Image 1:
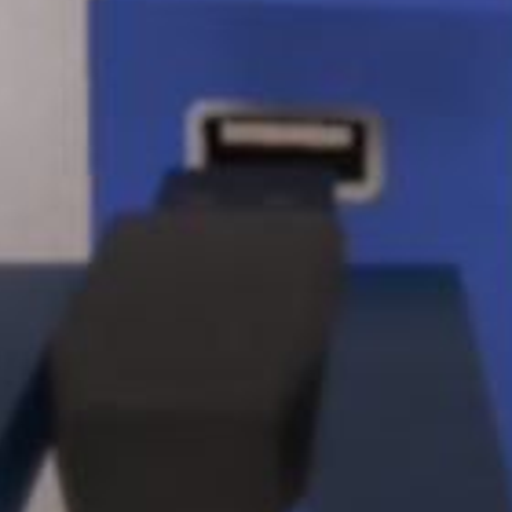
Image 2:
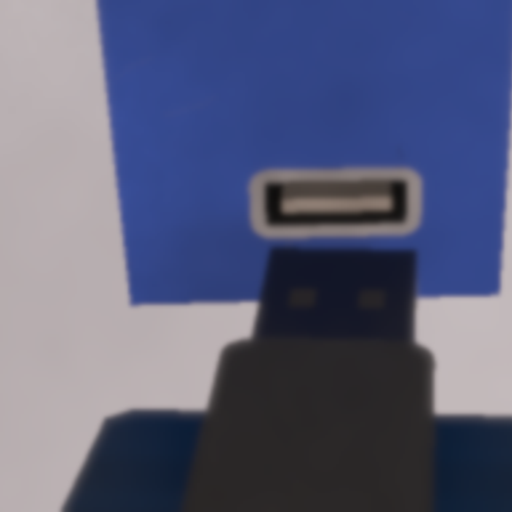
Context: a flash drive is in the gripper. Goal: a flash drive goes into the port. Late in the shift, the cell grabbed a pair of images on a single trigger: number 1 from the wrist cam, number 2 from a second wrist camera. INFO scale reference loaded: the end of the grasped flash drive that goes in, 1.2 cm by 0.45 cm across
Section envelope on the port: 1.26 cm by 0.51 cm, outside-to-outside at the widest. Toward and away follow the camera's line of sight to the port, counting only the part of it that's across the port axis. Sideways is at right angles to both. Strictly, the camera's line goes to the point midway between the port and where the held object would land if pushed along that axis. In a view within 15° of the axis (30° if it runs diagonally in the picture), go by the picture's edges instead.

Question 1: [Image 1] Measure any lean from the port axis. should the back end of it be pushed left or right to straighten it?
left
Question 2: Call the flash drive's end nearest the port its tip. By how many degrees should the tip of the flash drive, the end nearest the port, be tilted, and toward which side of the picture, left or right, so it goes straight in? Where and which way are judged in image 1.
4° to the right
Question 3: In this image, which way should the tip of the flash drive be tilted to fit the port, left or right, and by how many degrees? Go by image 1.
Right, 4 degrees
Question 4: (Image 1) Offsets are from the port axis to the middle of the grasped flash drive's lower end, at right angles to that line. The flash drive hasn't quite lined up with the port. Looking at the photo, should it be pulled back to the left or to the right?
It should be pulled back to the right.
